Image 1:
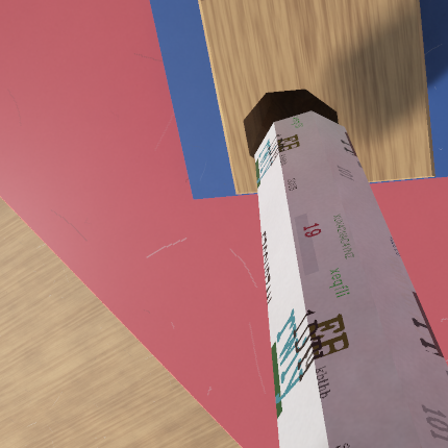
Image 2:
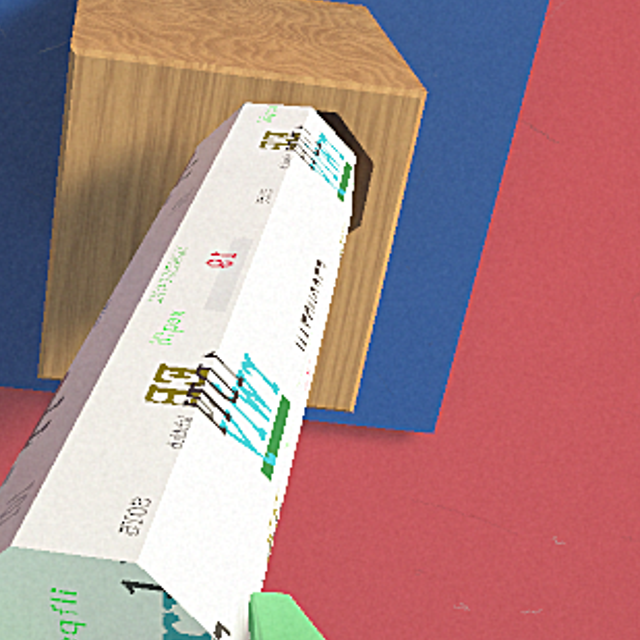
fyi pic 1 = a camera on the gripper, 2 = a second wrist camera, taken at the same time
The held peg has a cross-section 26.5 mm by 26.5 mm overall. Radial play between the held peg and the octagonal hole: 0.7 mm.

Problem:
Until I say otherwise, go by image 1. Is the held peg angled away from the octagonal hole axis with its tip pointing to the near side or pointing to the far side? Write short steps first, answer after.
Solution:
Tip at [305, 157]
50 mm back along its center line: [328, 247]
If it were straight, that would be at [278, 265]
The difference has a component of 25.3 px to the near side
At about 3.85 px/mm, that's 25.3 / 3.85 = 6.6 mm
Its tail end leans asin(6.6 / 50) = 8° that way, so its tip points to the far side
Final answer: Far side
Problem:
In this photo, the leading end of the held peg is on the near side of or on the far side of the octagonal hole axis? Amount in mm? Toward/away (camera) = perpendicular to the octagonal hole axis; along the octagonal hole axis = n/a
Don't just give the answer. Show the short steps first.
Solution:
Image 1: tip at [305, 157], octagonal hole at [292, 133]
Image 2: tip at [274, 181], octagonal hole at [290, 185]
Let g be the gap along the axis, d the offset away from image 1's camera, and s the offset to the right in image 1
s ≈ 5.4 mm
In image 1 it looks 5.6 mm out along the axis: 0.46 g + 0.89 d - 0.02 s = 5.6
In image 2 it looks -1.5 mm out along the axis: 0.35 g - 0.62 d - 0.71 s = -1.5
Solving: g = 9.4 mm, d = 1.5 mm
Final answer: 1.5 mm to the far side
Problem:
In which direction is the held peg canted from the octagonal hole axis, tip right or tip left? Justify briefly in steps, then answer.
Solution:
Tip at [305, 157]
50 mm back along its center line: [328, 247]
If it were straight, that would be at [278, 265]
The difference has a component of 42.7 px right
At about 4.54 px/mm, that's 42.7 / 4.54 = 9.4 mm
Its tail end leans asin(9.4 / 50) = 11° that way, so its tip points left
Final answer: Left
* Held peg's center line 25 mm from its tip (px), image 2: [252, 237]
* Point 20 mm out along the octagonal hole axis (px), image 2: [303, 226]
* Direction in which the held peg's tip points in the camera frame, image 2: [0.22, -0.49, 0.84]
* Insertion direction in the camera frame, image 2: [-0.01, -0.48, 0.88]
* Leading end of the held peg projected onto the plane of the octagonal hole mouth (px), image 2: [269, 164]
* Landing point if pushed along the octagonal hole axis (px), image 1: [308, 143]
